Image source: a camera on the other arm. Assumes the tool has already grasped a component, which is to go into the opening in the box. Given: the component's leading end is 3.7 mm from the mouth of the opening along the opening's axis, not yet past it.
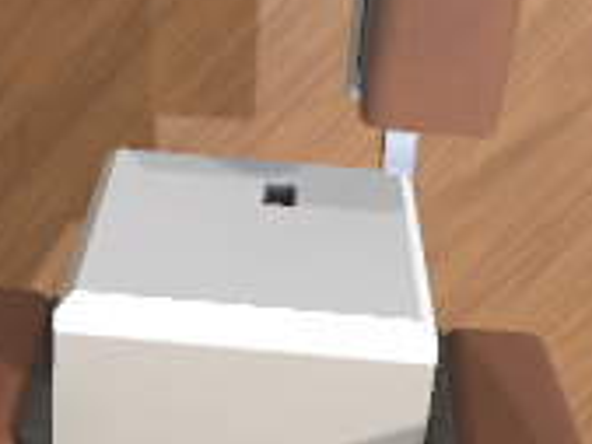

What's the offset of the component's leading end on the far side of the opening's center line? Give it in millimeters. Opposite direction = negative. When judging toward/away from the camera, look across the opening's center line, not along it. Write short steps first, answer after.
Tip at (395, 171), opening at (280, 194)
Gap along the axis ≈ 3.7 mm
Pushed straight in, it lands at (390, 209)
Its miss has a component of 2.6 px towards the camera
Scale that way ≈ 4.9 px/mm
Offset = 2.6 / 4.9 = 0.5 mm
So: -0.5
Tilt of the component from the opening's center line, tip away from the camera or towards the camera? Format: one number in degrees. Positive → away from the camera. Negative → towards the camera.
-15
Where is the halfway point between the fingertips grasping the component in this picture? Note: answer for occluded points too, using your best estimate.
(414, 23)
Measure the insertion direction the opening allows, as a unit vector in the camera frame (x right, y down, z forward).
[-0.06, 0.92, 0.38]
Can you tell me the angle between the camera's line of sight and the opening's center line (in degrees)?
64°
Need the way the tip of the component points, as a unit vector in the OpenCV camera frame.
[-0.07, 0.99, 0.12]
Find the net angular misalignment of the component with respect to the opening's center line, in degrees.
16°
